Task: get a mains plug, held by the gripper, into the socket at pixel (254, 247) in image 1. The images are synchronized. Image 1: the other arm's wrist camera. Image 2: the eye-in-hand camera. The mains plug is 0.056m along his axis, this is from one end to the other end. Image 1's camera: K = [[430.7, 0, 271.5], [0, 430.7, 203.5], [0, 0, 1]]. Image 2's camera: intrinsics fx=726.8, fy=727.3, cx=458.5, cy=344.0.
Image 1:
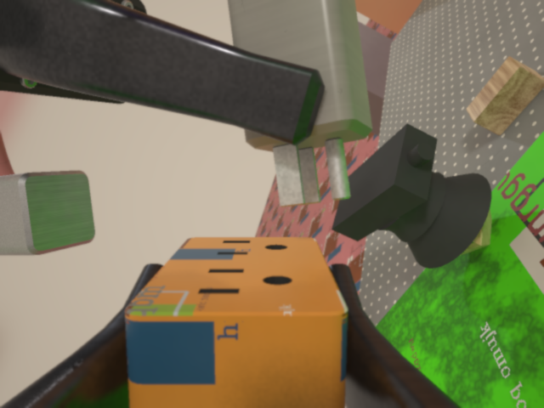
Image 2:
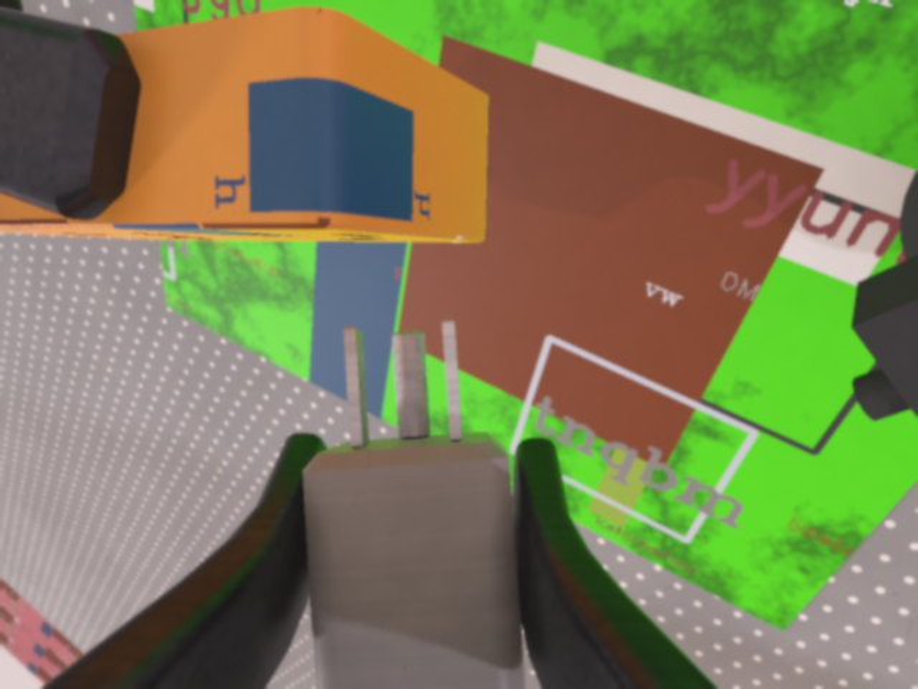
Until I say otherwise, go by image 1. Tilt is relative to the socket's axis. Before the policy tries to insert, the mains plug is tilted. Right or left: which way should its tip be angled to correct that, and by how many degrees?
Left, 8 degrees

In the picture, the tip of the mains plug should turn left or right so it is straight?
left

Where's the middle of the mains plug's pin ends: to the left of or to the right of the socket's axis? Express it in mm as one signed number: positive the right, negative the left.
17

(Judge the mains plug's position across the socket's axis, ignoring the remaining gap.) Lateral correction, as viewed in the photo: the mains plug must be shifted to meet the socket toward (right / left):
Left

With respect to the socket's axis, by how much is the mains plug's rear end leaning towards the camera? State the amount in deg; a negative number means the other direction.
-9

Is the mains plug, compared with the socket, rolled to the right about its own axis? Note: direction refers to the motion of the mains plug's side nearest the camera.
no

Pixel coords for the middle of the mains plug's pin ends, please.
(319, 202)

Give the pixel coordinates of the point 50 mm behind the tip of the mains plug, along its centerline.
(295, 14)

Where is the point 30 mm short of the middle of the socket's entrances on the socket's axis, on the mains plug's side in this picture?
(253, 132)

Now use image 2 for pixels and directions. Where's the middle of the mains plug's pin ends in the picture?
(404, 328)

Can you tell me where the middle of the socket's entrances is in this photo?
(334, 237)

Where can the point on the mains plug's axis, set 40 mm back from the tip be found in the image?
(423, 620)

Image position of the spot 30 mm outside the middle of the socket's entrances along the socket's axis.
(334, 487)

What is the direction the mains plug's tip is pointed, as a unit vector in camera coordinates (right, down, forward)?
[-0.07, -1.00, 0.07]

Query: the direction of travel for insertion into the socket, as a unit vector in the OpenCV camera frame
[0.02, -0.99, -0.11]

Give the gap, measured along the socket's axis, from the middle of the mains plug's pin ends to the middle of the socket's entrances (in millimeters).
12 mm

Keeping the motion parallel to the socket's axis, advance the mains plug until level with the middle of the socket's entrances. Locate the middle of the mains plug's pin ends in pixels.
(405, 241)

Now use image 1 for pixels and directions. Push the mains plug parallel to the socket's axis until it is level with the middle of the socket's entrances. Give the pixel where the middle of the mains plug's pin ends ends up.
(319, 247)
